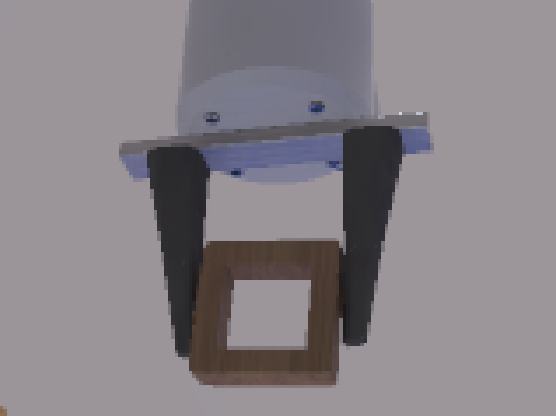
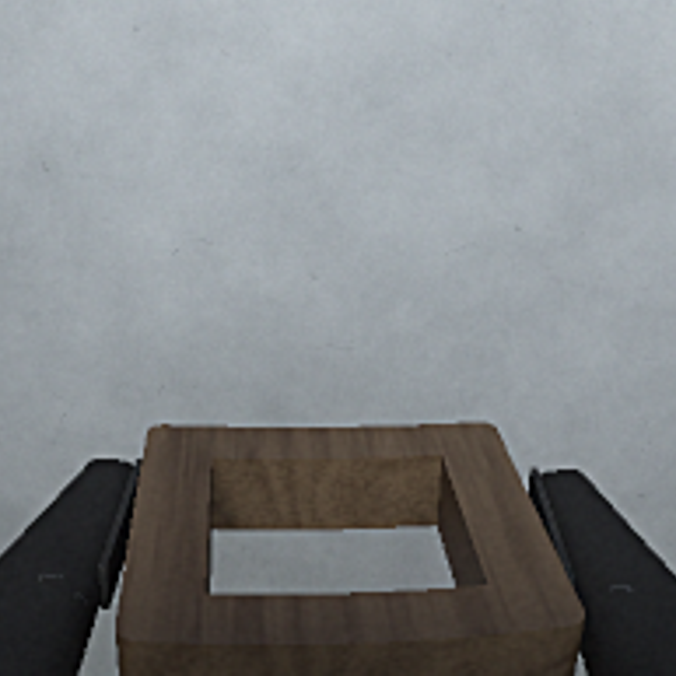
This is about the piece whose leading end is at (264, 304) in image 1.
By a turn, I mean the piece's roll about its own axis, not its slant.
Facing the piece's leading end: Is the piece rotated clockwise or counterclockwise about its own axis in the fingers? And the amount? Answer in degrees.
5° clockwise
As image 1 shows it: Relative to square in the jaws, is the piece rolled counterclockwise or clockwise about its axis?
Clockwise
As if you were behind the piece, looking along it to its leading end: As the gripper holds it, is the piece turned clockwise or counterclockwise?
Counterclockwise
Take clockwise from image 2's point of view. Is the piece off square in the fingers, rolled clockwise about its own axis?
No
